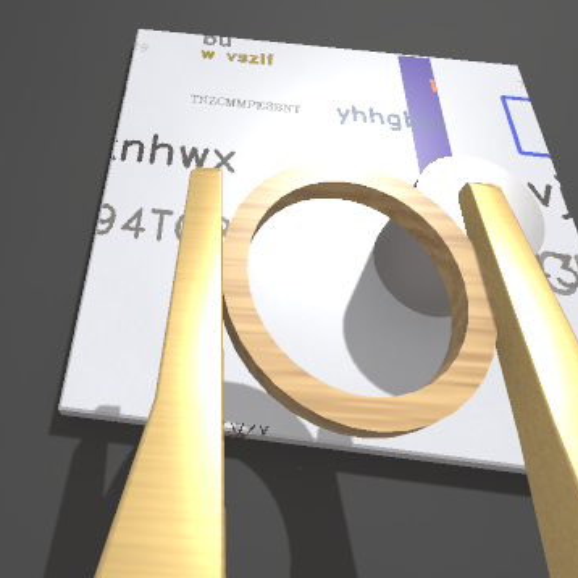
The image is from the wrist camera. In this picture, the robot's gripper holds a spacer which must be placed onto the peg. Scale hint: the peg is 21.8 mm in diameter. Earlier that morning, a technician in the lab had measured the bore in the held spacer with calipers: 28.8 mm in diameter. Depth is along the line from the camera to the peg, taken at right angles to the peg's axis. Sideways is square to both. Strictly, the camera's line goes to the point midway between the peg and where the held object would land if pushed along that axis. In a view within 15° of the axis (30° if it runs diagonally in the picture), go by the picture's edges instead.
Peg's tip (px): [479, 207]
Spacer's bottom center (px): [345, 290]
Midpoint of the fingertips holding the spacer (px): [341, 181]
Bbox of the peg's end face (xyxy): [416, 155, 544, 267]
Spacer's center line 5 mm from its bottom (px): [355, 276]
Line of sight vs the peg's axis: 40 degrees
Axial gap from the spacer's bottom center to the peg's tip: 11 mm
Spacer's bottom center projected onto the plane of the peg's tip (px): [325, 316]
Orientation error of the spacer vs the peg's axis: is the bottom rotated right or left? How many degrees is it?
0 degrees
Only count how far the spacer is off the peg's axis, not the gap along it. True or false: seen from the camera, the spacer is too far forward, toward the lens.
True
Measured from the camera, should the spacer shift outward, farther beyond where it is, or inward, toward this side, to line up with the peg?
Outward
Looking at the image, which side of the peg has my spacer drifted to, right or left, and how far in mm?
Left, 7 mm
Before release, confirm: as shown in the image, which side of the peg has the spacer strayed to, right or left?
Left
